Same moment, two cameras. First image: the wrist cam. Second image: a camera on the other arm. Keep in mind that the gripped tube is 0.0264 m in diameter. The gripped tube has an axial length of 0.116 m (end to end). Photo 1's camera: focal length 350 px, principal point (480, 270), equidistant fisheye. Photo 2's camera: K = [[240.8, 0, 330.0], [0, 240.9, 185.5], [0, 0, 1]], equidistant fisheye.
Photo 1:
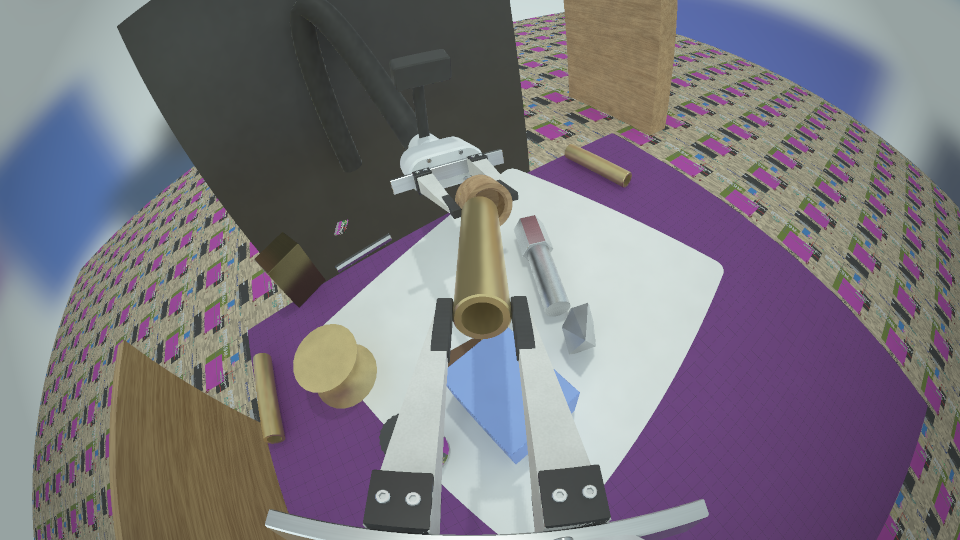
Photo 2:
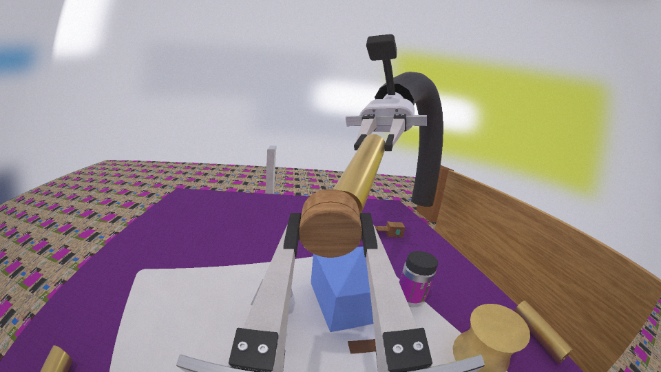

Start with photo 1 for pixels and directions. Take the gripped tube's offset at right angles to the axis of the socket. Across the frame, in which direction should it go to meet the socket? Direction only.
right

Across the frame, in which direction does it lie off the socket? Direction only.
left

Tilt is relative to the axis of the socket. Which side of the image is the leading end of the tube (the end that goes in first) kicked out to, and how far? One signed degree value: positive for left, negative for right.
-19.7°
